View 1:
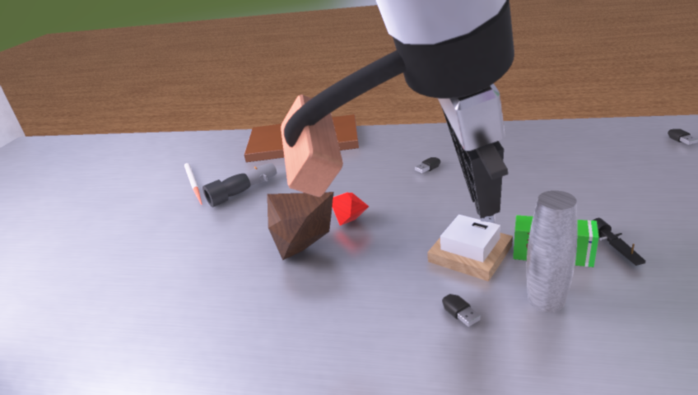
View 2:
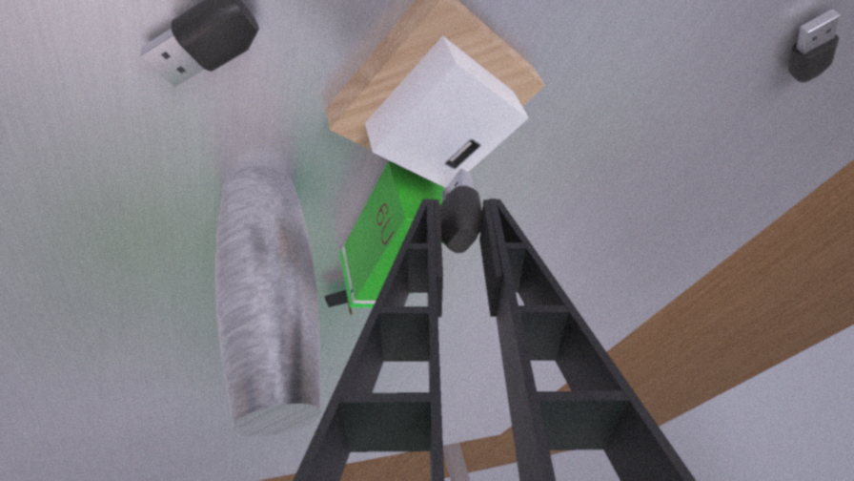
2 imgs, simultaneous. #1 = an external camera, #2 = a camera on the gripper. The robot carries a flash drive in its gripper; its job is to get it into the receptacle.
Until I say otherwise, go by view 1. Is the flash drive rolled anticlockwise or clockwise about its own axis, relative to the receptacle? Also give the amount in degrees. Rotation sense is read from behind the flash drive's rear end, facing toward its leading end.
anticlockwise, 10 deg
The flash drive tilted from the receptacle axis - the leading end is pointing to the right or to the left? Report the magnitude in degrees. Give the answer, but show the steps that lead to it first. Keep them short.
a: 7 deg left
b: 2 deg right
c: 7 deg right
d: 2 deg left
Leading end at (488, 220)
10 mm back along its center line: (486, 212)
If it were straight, that would be at (488, 210)
The difference has a component of 1.6 px to the left
At about 1.24 px/mm, that's 1.6 / 1.24 = 1.3 mm
Its rear end leans asin(1.3 / 10) = 7° that way, so its leading end points to the right
Answer: c
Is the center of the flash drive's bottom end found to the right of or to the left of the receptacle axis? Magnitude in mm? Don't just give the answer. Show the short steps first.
Leading end at (488, 220), receptacle at (479, 225)
Gap along the axis ≈ 7.4 mm
Pushed straight in, it lands at (487, 227)
Its miss has a component of 8.1 px to the right
Scale that way ≈ 1.2 px/mm
Offset = 8.1 / 1.2 = 6.8 mm
Answer: right, 6.8 mm
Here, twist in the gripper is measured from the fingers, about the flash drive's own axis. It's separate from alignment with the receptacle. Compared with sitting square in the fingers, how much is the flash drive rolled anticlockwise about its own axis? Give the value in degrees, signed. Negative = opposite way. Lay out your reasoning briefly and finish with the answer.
Across its leading end, its midline runs from (481, 219) to (495, 220)
Square in the fingers, that would run from (481, 222) to (494, 217)
So it's rolled about 32° clockwise
Answer: -32
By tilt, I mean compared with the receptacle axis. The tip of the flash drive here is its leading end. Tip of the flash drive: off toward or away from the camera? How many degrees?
Away, 18°
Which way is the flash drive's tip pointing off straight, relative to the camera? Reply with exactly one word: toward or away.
away
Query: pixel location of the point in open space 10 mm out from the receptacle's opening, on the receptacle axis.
(480, 216)
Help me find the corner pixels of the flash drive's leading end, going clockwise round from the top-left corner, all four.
(481, 217), (495, 218), (494, 223), (480, 221)
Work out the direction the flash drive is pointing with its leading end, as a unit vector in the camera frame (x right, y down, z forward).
[0.31, 0.64, 0.70]
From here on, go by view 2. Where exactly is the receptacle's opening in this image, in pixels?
(462, 154)
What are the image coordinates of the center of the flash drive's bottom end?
(456, 183)
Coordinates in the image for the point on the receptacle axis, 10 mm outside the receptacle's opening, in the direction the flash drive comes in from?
(471, 175)
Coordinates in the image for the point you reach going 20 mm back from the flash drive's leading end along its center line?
(460, 219)
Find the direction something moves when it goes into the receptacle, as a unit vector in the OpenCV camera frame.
[-0.25, -0.79, 0.56]
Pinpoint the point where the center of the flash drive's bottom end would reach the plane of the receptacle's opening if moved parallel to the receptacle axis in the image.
(450, 168)
